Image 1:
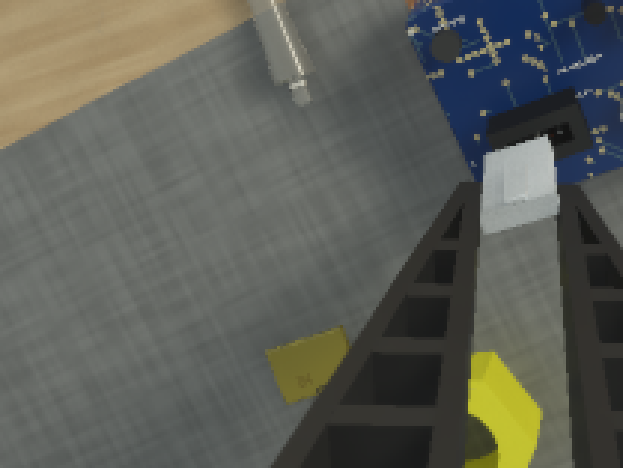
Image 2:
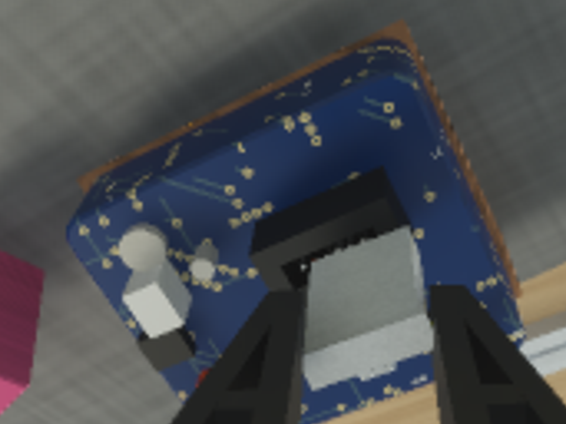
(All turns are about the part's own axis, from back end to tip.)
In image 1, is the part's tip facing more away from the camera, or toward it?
away
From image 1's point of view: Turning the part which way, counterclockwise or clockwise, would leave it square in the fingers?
clockwise
